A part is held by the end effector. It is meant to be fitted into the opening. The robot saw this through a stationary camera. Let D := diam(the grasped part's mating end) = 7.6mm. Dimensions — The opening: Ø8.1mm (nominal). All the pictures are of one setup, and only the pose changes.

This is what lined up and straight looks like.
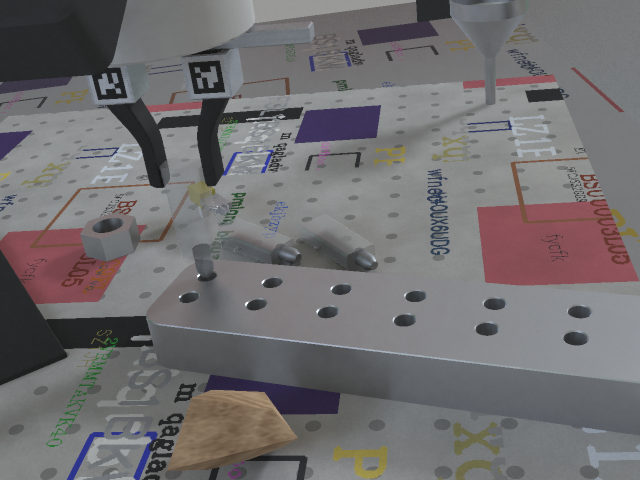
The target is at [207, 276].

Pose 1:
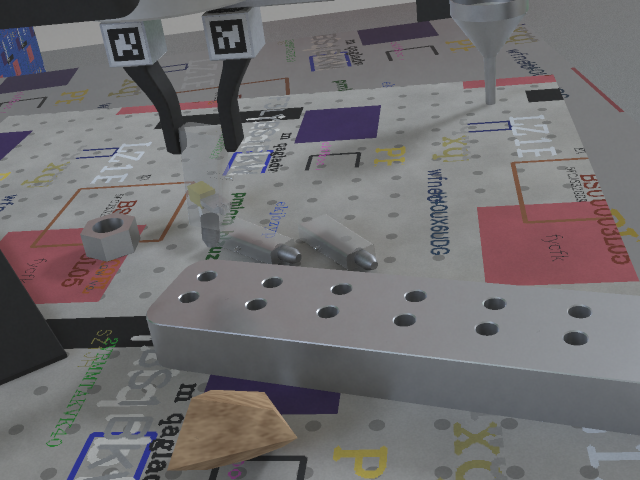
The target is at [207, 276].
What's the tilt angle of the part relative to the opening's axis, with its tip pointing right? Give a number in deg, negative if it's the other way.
-6

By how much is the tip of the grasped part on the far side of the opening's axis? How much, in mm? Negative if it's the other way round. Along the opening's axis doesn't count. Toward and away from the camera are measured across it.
-1.6

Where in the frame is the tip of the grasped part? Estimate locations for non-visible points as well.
[211, 245]

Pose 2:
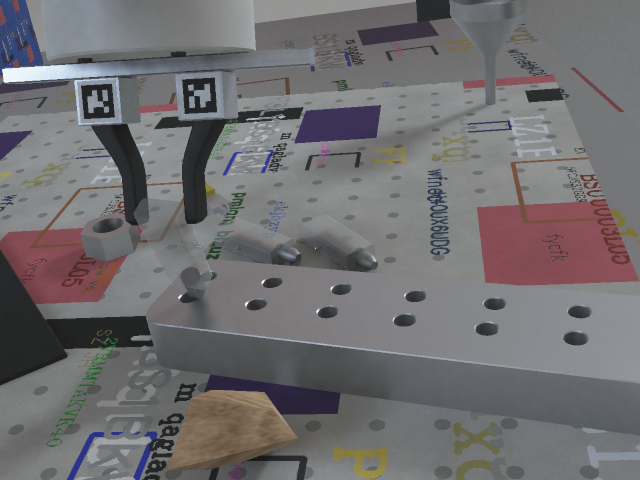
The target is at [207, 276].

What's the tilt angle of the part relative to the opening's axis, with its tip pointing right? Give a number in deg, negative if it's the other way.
8

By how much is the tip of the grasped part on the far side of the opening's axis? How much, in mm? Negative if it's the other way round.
-15.2

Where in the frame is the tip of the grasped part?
[199, 294]

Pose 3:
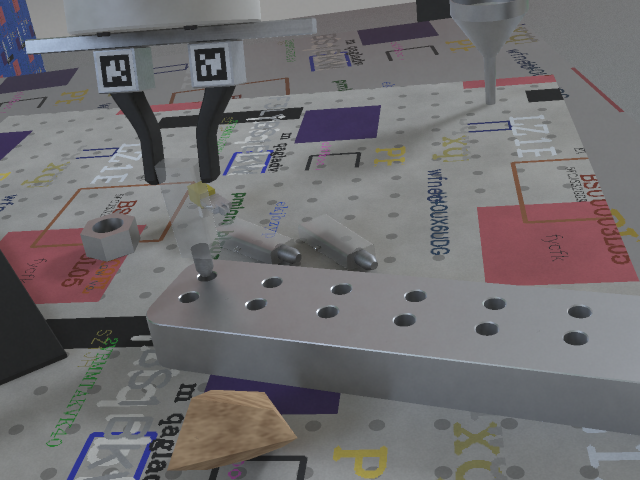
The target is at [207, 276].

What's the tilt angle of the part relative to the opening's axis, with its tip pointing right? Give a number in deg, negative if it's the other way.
2

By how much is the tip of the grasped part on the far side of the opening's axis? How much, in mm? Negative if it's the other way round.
-0.2

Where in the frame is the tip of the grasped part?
[206, 274]

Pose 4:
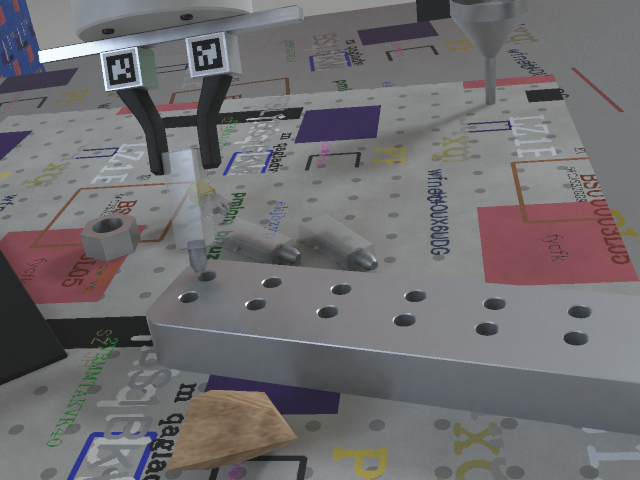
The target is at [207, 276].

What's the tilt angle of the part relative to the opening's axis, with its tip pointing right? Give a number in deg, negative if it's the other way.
-4

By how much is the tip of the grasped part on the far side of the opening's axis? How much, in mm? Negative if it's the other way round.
2.8

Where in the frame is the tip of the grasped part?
[199, 271]

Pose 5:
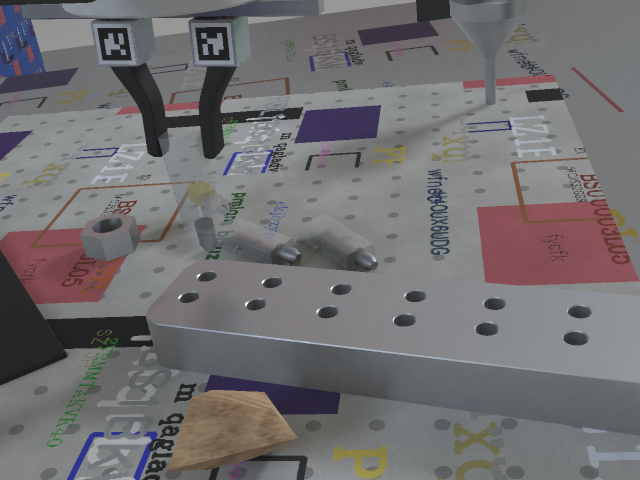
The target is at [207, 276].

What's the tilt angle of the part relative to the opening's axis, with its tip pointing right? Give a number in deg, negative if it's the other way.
2

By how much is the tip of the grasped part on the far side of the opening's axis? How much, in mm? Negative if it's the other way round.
0.5

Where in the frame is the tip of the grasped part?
[210, 249]

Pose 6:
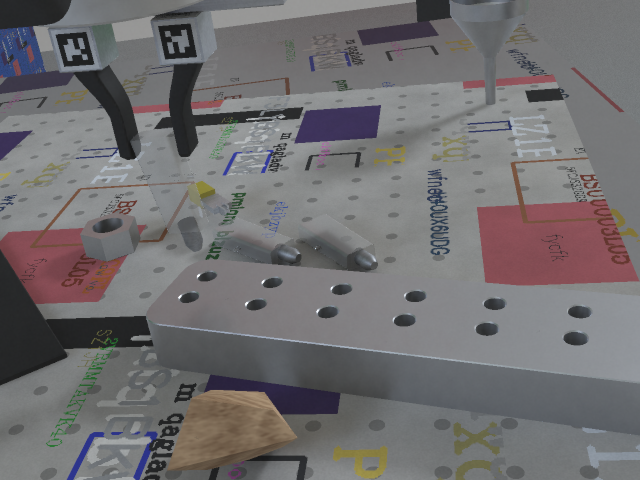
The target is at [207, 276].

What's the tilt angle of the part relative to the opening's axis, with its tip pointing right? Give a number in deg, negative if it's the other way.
8

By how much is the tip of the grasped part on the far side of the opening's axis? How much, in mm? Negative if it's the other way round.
-4.7

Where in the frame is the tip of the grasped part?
[197, 249]

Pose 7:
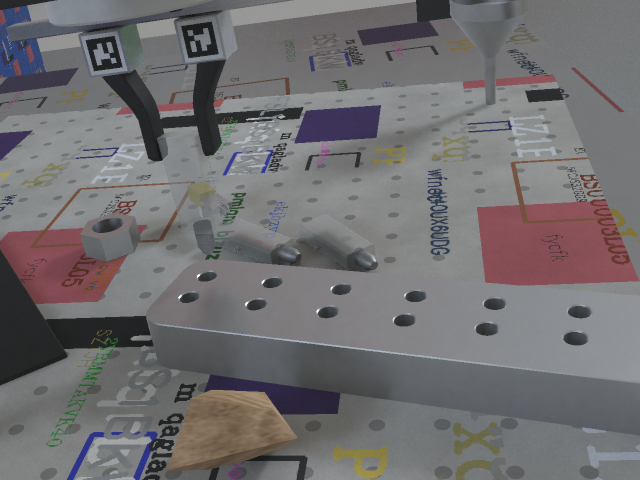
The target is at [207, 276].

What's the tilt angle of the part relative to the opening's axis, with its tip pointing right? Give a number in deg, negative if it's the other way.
2

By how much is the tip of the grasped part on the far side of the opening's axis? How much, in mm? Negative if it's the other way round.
1.2

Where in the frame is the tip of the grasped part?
[208, 252]
